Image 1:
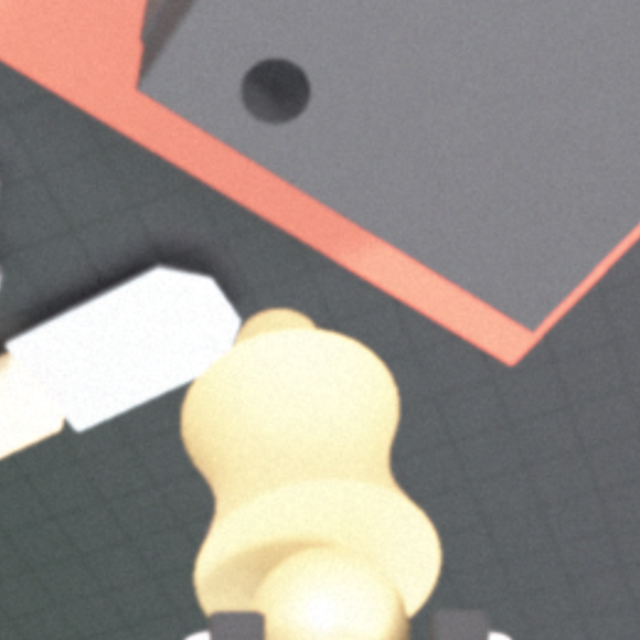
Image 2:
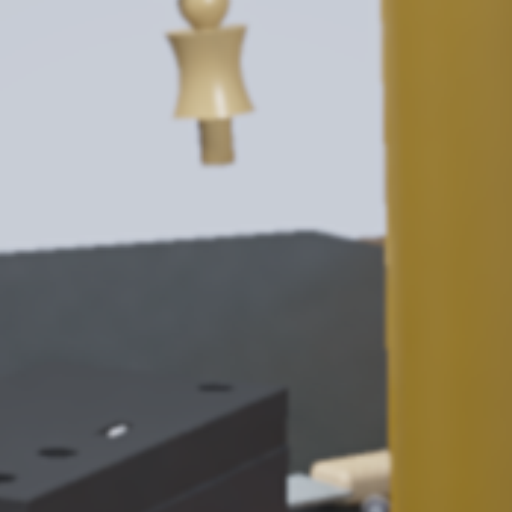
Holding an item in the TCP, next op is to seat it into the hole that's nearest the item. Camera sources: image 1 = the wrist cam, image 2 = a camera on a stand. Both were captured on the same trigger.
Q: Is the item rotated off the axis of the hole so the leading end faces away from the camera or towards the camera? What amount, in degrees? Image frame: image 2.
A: 1° away
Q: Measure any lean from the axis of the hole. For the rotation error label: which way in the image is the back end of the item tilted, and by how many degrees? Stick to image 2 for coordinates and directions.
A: Left, 6°
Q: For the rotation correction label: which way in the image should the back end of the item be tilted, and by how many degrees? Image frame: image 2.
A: Right, 6°
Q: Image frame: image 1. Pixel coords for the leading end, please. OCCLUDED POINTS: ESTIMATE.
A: (276, 343)
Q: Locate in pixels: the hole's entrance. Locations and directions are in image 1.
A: (275, 92)
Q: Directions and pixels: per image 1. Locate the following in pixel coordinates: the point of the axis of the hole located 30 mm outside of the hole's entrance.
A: (275, 194)
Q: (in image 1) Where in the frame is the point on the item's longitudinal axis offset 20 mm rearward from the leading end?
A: (296, 454)
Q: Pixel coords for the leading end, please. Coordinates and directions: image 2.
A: (218, 164)
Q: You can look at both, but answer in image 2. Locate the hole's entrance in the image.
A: (215, 387)
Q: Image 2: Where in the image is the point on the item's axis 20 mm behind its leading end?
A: (211, 92)
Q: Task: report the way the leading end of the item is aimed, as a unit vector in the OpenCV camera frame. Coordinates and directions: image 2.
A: [0.09, 0.97, 0.22]
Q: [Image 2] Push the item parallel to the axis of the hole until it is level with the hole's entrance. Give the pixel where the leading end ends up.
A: (215, 387)
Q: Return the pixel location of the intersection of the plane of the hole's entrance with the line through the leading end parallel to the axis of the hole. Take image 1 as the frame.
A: (275, 93)
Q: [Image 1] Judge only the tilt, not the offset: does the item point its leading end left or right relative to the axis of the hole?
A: left
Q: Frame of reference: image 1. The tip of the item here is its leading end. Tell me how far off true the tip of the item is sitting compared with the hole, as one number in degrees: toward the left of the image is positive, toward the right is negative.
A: 6°
